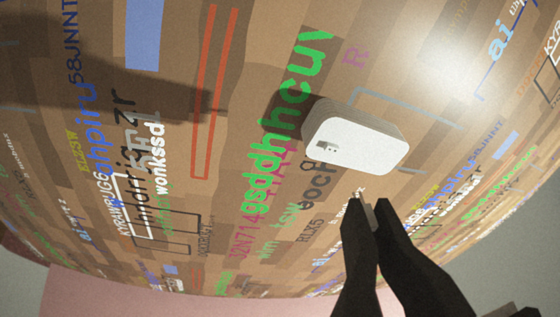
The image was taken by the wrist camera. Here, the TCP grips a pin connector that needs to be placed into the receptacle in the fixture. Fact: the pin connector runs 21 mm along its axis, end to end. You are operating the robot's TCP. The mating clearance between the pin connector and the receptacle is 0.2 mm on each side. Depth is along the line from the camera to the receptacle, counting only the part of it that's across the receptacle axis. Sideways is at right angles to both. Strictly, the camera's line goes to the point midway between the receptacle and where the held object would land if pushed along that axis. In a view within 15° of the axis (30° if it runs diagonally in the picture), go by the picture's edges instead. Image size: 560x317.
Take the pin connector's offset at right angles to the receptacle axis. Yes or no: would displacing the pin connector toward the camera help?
Yes
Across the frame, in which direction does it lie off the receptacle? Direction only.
right
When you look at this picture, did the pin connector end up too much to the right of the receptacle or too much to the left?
right
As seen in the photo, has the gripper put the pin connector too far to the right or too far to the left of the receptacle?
It has put it too far to the right.
